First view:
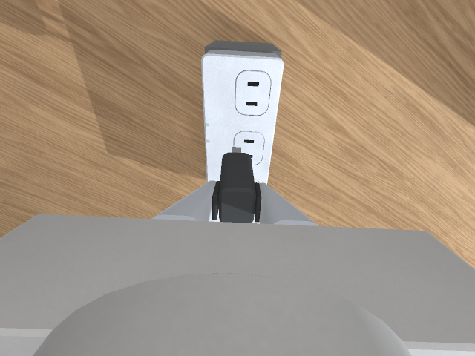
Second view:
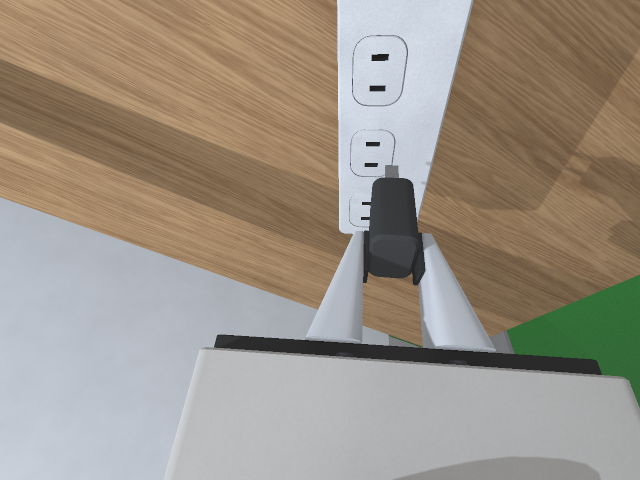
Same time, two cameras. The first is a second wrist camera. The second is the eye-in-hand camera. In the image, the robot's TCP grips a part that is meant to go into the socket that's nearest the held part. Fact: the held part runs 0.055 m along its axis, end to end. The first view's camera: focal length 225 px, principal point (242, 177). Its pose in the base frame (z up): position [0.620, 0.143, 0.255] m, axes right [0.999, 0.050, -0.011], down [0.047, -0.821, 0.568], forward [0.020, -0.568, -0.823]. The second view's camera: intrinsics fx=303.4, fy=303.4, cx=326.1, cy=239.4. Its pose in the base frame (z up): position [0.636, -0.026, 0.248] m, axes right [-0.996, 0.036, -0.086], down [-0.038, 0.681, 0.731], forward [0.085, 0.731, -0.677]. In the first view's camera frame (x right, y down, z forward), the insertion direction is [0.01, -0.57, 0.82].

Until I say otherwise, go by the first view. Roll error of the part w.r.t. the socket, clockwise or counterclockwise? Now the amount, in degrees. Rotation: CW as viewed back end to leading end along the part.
0 degrees
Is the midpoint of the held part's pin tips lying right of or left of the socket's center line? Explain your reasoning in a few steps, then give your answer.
Leading end at (236, 155), socket at (248, 149)
Gap along the axis ≈ 16.3 mm
Pushed straight in, it lands at (236, 145)
Its miss has a component of 11.8 px left
Scale that way ≈ 1.31 px/mm
Offset = 11.8 / 1.31 = 9.0 mm
So: left
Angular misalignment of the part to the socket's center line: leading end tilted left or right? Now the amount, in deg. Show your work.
Leading end at (236, 155)
50 mm back along its center line: (236, 202)
If it were straight, that would be at (232, 202)
The difference has a component of 4.1 px right
At about 1.92 px/mm, that's 4.1 / 1.92 = 2.1 mm
Its back end leans asin(2.1 / 50) = 2° that way, so its leading end points left
So: left, 2 degrees
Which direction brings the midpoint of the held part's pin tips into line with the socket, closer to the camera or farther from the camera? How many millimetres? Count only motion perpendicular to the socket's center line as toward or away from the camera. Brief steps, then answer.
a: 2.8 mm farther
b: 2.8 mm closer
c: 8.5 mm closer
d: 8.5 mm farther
The first view: leading end at (236, 155), socket at (248, 149)
The second view: leading end at (390, 176), socket at (372, 154)
Let g be the gap along the axis, d the offset away from the first view's camera, and s the offset to the right in the first view
s ≈ -9.0 mm
In the first view it looks 4.5 mm out along the axis: 0.46 g + 0.89 d + 0.05 s = 4.5
In the second view it looks 11.4 mm out along the axis: 0.52 g - 0.85 d - 0.06 s = 11.4
Solving: g = 16.2 mm, d = -2.8 mm
So: a
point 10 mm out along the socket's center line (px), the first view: (248, 155)
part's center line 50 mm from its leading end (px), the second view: (391, 250)
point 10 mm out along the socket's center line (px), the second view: (372, 165)
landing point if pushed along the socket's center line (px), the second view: (388, 159)
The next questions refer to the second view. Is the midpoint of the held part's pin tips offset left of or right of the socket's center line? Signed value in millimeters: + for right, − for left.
+8.7
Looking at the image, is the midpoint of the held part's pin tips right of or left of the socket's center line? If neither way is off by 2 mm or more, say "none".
right
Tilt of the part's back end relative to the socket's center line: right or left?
left
